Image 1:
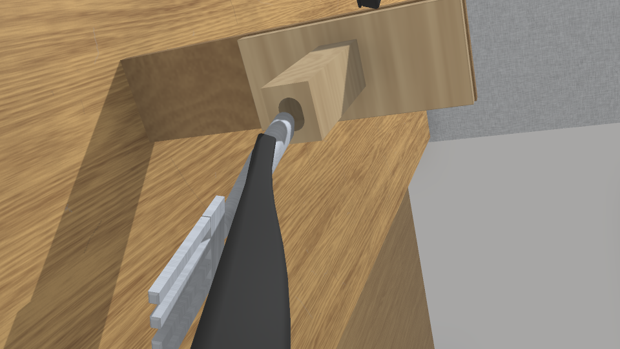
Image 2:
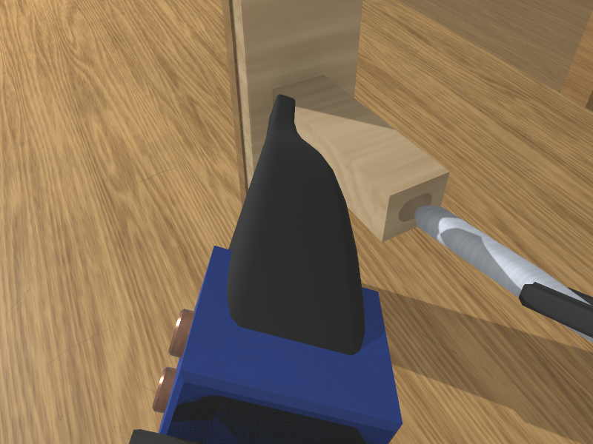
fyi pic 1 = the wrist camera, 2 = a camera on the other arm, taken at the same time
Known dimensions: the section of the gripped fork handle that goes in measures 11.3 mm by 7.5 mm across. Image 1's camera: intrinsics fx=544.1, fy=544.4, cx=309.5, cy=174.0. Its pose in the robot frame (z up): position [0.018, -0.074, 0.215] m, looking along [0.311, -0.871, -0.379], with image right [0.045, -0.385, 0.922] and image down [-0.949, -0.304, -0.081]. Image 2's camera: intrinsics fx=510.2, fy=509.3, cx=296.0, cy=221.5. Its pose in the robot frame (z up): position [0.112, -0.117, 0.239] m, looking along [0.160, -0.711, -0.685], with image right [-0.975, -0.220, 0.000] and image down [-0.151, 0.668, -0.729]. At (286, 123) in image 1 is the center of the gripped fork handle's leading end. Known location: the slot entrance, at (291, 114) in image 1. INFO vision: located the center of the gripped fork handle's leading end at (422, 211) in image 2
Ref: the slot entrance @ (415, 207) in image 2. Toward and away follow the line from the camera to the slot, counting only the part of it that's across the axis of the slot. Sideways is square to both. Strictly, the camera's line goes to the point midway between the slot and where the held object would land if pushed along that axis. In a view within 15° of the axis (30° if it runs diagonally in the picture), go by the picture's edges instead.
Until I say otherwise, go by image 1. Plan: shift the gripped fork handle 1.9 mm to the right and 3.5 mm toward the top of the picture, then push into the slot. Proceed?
Not yet. Tilt the gripped fork handle's back end 9° to the left and 2° toward the bottom of the picture, pivoting on its leading end. Roll it 17° anticlockwise, as seen from its back end. Then make that move, and slide it straight in.
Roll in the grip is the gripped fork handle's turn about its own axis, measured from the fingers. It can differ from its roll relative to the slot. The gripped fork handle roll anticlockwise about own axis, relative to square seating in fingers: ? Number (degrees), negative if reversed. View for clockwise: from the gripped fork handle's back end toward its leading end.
+16
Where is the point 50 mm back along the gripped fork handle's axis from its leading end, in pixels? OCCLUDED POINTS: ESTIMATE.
(253, 177)
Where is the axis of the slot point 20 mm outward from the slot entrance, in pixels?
(271, 133)
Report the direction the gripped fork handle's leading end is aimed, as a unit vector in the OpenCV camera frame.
[0.15, -0.40, 0.90]
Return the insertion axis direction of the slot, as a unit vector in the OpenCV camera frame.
[0.31, -0.42, 0.85]
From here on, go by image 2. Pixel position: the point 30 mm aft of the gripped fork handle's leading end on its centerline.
(496, 261)
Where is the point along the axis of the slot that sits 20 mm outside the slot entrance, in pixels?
(460, 247)
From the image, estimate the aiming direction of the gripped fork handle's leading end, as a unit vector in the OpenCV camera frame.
[-0.49, -0.46, 0.74]
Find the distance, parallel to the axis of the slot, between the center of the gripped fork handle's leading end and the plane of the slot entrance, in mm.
0.6 mm
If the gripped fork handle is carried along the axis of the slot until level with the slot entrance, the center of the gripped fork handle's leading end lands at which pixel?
(421, 210)
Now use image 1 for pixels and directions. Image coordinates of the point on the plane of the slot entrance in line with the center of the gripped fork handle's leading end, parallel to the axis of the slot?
(286, 122)
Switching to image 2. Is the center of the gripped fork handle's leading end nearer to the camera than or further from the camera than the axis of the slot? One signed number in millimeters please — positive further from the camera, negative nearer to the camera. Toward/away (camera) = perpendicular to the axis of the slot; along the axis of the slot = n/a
+4.0
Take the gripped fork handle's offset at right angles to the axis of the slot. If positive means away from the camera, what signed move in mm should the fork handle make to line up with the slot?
-4.0 mm
